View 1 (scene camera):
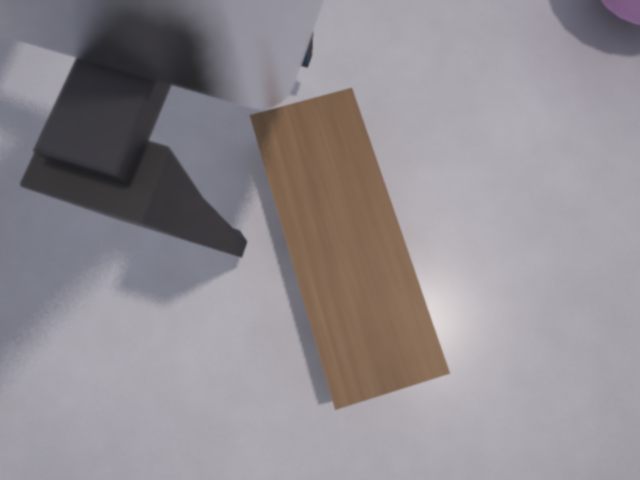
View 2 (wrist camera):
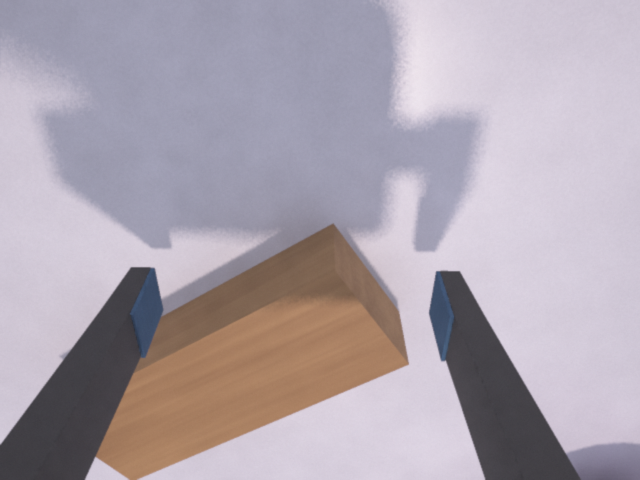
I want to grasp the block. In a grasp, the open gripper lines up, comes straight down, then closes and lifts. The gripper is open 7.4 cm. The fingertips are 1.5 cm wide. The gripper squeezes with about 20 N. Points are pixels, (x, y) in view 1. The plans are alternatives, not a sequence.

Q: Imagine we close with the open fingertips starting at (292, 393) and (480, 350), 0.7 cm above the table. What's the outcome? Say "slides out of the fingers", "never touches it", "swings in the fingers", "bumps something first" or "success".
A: success

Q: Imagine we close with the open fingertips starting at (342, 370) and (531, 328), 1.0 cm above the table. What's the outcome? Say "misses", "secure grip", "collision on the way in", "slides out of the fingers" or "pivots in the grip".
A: collision on the way in

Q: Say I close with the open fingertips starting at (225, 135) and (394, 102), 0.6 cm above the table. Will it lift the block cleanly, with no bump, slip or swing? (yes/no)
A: yes
